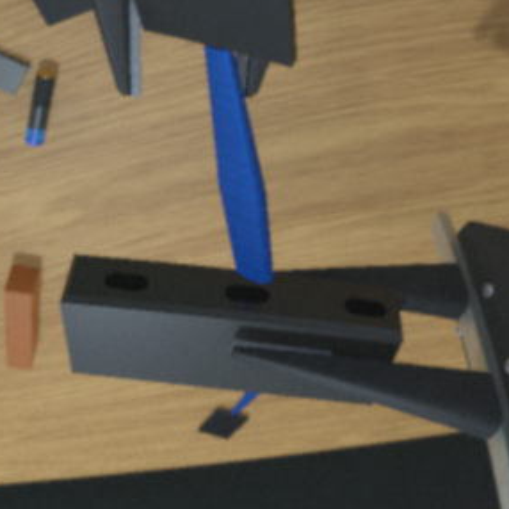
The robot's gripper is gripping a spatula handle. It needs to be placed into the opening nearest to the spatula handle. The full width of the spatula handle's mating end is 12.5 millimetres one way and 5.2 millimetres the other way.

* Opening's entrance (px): [247, 293]
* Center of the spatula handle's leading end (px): [255, 276]
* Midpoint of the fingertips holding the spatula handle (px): [187, 92]
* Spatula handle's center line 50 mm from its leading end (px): [242, 189]
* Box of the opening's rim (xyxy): [224, 284, 269, 303]
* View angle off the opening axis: 42 degrees
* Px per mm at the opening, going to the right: 3.1
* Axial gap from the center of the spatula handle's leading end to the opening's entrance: 7.4 mm
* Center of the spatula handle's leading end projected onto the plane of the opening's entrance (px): [252, 292]
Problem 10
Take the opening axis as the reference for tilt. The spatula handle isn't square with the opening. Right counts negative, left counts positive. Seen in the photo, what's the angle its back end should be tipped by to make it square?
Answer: -7°
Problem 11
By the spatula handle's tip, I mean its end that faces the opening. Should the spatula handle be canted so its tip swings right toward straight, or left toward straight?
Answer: Left
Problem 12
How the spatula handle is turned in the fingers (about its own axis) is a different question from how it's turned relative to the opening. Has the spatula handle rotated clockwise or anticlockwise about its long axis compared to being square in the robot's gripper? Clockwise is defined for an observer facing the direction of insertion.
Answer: Clockwise
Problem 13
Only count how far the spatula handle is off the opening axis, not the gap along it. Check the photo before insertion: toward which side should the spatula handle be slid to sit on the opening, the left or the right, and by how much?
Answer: The left, 1.6 mm
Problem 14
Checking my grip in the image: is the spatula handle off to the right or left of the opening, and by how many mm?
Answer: Right, 1.6 mm
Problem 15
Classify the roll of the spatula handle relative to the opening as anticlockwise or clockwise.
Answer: Clockwise
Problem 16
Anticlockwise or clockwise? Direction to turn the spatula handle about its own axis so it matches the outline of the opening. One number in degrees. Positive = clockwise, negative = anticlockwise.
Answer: -23
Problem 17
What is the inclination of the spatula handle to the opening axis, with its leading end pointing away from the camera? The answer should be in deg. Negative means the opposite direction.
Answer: 19
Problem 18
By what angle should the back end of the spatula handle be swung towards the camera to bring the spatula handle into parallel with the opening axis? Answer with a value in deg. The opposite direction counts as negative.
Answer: -19
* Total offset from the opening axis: 1.9 mm
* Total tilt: 21 degrees
